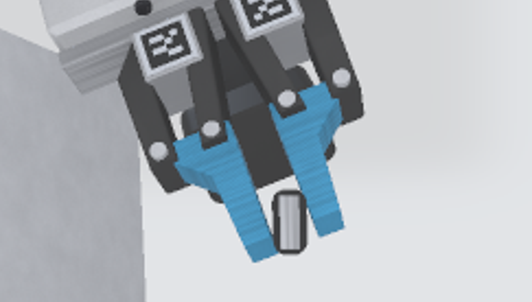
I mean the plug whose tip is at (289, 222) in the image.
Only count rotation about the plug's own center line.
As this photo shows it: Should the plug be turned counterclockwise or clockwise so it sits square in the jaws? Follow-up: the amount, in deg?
Counterclockwise, 19°
